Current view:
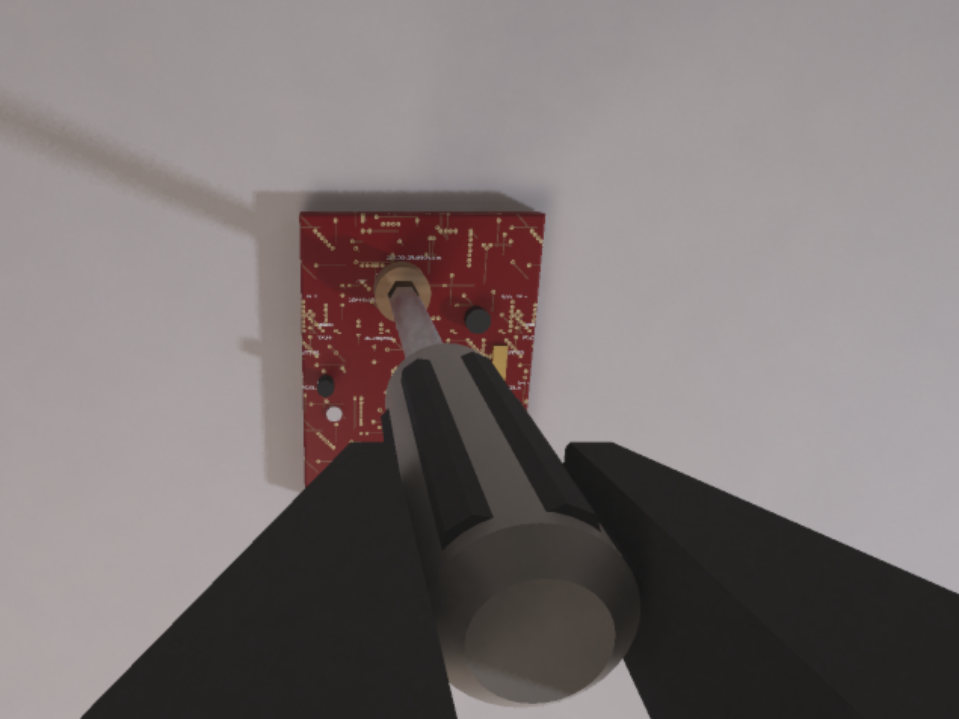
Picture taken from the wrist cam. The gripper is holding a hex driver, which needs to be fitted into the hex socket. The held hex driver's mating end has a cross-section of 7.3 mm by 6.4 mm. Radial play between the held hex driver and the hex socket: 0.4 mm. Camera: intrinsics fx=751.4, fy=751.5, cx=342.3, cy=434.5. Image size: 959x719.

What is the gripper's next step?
It's lined up and straight, so push it straight in.
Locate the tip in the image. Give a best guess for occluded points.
(404, 299)
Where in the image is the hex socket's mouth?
(403, 295)
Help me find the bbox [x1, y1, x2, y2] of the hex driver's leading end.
[391, 288, 416, 310]
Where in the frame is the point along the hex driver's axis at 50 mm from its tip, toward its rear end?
(425, 352)
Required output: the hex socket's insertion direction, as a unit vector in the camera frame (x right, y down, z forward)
[0.00, -0.36, 0.93]
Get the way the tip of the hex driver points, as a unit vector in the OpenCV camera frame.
[0.00, -0.36, 0.93]
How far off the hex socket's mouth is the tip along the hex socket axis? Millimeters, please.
Can't tell exactly from nearly end-on: about 1 to 21 mm. A look from the side would settle it.
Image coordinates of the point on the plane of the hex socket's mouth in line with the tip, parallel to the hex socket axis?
(402, 296)
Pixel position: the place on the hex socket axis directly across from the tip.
(404, 298)
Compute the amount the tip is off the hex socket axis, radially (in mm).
0 mm
